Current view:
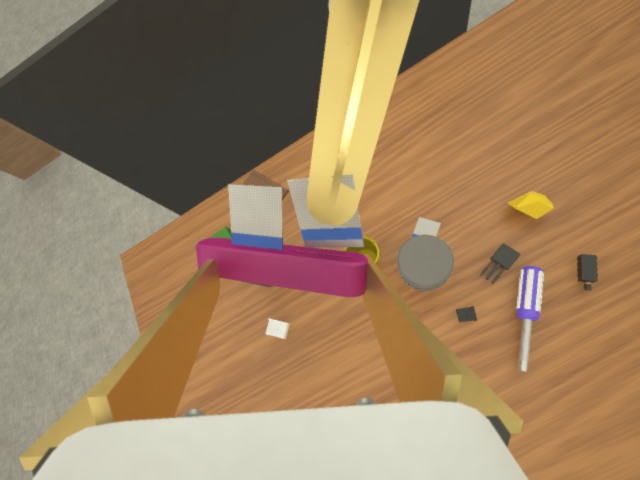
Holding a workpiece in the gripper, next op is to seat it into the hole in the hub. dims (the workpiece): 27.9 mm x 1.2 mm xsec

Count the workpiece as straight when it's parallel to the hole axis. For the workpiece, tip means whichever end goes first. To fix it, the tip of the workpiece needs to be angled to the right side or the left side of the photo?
It needs to be angled to the left side.
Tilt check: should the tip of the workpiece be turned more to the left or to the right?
left
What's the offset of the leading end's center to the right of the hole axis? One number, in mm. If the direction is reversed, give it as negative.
5
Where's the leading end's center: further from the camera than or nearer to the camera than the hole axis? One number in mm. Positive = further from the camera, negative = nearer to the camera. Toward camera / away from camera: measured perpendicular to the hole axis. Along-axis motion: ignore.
-1
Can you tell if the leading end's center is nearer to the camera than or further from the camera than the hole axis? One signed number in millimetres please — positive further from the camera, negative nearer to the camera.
-1
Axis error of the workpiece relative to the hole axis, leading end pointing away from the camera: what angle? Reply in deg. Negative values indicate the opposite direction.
16.1
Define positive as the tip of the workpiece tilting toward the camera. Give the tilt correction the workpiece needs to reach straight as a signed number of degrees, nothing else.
16.1
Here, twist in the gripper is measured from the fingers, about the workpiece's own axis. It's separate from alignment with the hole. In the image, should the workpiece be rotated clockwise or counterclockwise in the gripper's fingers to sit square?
counterclockwise
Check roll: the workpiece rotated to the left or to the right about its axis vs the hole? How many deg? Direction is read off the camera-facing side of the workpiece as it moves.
right, 0.6 degrees
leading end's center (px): x=333, y=246
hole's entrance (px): x=323, y=254
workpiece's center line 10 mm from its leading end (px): x=329, y=227
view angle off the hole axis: 71.9 degrees
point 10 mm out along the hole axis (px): x=323, y=233
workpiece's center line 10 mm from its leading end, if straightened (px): x=334, y=225
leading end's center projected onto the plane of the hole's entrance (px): x=333, y=255
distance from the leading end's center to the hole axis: 5 mm
